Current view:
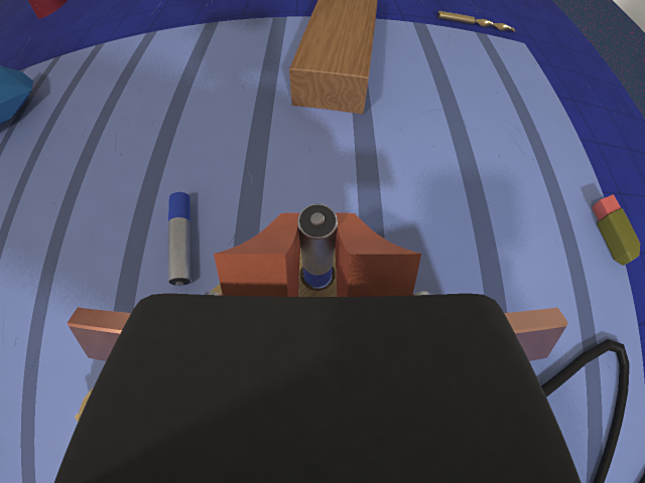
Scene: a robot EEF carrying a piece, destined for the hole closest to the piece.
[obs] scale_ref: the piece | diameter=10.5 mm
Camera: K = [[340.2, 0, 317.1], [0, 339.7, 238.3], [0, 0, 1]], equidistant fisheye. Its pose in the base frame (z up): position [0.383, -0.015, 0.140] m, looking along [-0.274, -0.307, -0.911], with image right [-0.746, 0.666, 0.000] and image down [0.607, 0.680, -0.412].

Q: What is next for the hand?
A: It's lined up and straight, so guide it straight in.

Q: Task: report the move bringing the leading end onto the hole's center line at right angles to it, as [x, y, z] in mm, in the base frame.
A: [0.0, 0.0, 0.0]

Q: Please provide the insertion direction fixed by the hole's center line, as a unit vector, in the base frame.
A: [0.00, 0.00, -1.00]
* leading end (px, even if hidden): (317, 273)
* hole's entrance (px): (317, 274)
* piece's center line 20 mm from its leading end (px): (317, 254)
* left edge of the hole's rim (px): (303, 273)
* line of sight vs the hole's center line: 18°
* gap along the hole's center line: 0 mm
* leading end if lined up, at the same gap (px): (317, 273)
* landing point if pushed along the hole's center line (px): (317, 274)
